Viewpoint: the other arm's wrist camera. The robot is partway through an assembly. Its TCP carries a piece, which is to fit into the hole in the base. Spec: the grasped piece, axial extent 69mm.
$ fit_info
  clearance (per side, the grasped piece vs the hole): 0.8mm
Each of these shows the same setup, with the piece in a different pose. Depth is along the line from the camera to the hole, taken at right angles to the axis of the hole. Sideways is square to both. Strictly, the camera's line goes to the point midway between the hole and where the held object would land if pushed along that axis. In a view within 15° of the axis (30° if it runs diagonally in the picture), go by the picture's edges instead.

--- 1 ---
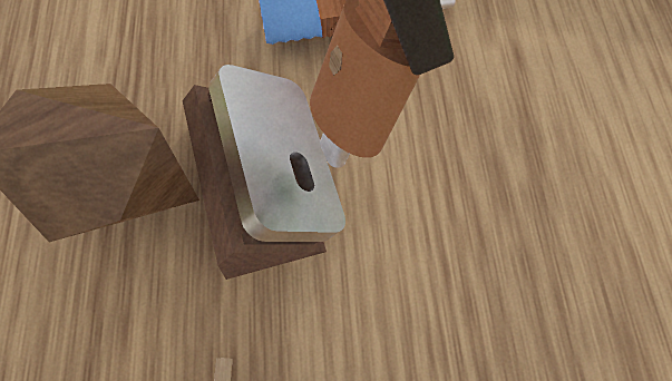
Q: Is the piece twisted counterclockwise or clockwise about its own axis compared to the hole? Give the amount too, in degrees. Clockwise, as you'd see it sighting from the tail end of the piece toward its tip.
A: clockwise, 5.8°

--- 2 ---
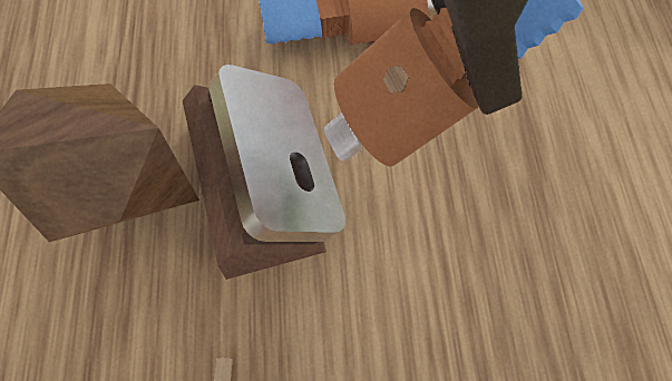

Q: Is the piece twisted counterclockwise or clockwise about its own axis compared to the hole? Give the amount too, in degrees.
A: counterclockwise, 14.4°

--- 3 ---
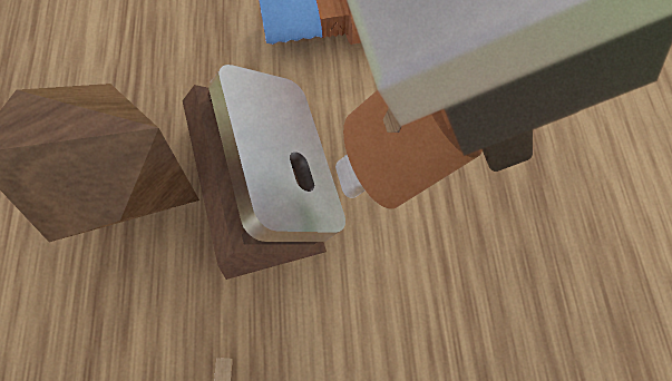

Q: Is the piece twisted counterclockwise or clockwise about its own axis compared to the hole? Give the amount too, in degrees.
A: counterclockwise, 0.7°

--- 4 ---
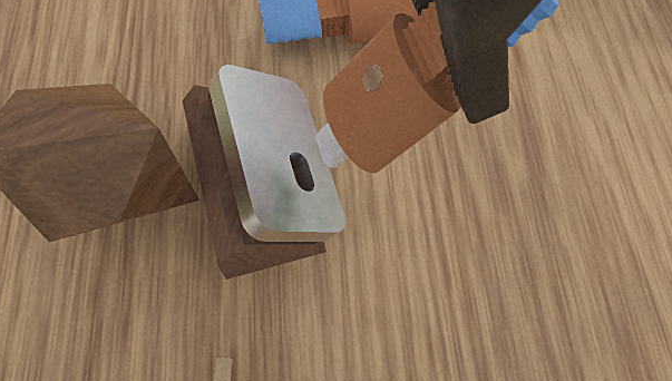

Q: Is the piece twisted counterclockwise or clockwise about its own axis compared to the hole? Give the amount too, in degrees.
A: 0.0°

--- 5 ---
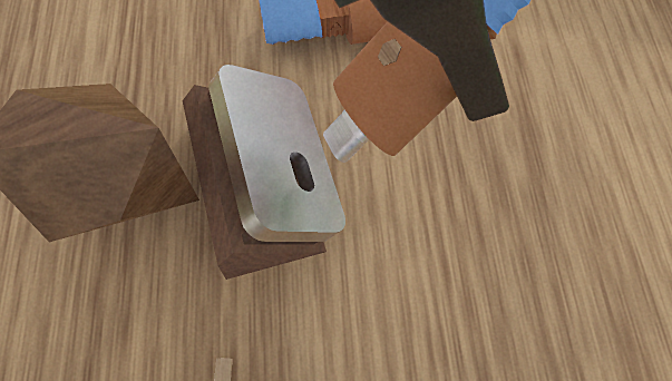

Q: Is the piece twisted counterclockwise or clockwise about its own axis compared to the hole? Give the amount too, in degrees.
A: clockwise, 4.6°

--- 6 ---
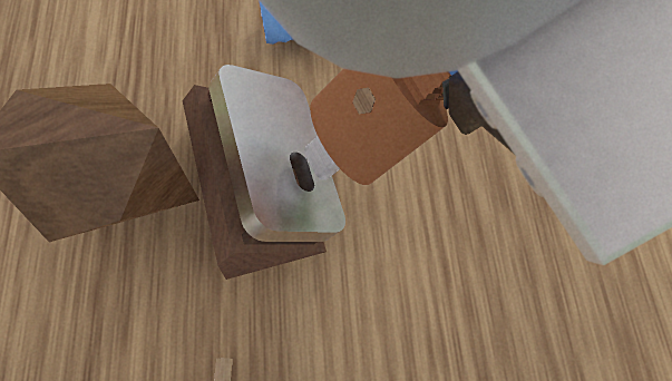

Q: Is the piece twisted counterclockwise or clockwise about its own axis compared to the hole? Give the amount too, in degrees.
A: counterclockwise, 12.1°

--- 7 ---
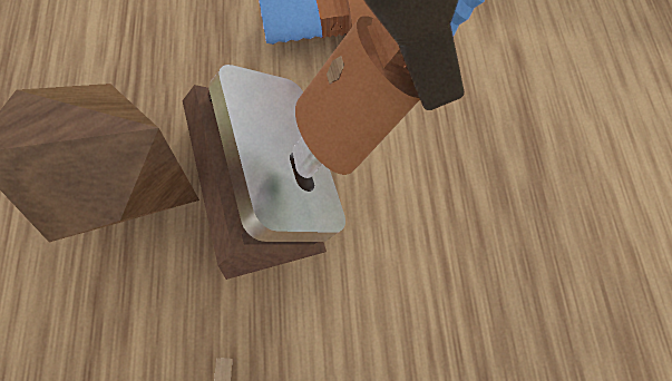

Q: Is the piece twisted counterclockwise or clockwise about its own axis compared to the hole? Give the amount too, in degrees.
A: clockwise, 13.6°

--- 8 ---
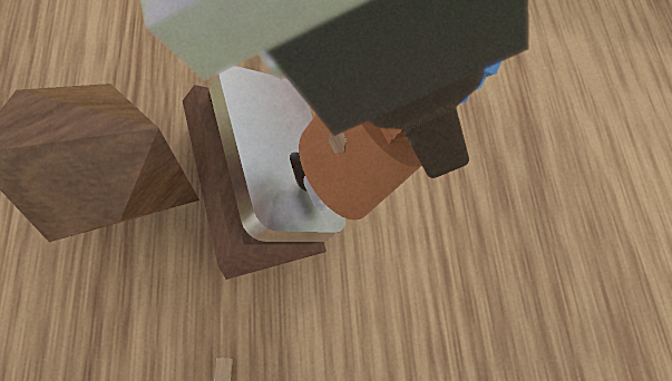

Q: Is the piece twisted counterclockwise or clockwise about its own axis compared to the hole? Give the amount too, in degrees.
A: counterclockwise, 9.9°
